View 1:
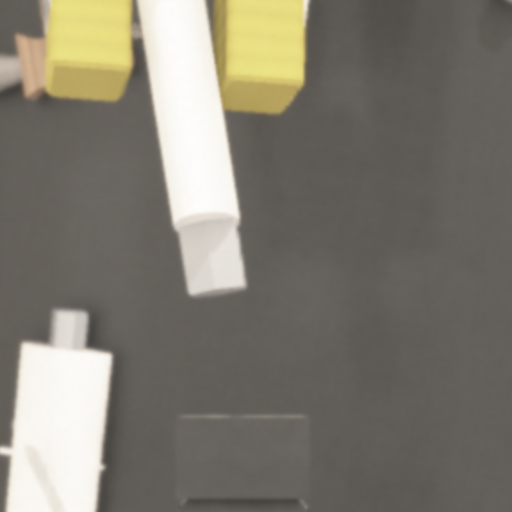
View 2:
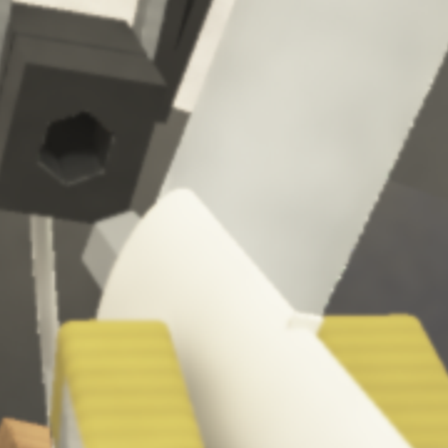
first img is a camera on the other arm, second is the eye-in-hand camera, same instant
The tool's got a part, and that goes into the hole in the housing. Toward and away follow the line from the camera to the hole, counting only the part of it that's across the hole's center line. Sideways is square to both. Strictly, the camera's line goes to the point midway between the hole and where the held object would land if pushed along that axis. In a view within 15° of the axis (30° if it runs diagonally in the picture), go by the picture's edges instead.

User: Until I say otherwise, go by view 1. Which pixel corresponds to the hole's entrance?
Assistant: [242, 416]
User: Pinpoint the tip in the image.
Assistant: [218, 291]
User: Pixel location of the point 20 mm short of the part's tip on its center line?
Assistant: [190, 120]
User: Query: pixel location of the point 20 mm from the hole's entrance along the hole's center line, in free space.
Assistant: [242, 241]
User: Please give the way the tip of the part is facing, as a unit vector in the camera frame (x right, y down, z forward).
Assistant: [0.16, 0.99, 0.06]
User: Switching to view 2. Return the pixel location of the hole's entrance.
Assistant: [76, 148]
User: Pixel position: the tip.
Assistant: [117, 244]
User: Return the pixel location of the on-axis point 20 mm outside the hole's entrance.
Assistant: [109, 229]
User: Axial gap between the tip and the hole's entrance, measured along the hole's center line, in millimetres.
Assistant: 15 mm
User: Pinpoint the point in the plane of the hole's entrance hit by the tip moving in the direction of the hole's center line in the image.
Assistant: [93, 185]
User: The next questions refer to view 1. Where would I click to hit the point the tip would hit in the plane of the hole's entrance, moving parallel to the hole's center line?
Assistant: [218, 416]
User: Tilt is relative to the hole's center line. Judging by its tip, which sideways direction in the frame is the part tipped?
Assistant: Right
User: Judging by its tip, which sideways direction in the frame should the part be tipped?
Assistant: Left
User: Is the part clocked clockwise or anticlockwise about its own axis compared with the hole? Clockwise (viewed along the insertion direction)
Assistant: Clockwise
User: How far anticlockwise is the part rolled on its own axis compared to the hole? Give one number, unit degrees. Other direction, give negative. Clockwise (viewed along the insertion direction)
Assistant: -5
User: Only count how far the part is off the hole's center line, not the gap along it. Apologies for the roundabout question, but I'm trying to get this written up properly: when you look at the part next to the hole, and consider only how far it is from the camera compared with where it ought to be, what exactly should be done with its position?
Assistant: Move it closer to the camera
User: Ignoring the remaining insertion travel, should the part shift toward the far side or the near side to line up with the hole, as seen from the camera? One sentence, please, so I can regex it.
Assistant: It should shift toward the near side.
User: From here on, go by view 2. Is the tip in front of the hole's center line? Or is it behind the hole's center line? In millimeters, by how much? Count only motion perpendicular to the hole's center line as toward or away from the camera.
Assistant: 5 mm behind
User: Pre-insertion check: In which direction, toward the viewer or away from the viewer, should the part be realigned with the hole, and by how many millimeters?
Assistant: Toward the viewer, 5 mm
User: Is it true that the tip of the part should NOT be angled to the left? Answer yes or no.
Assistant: yes
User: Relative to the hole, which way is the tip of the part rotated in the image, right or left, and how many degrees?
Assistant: Left, 7 degrees
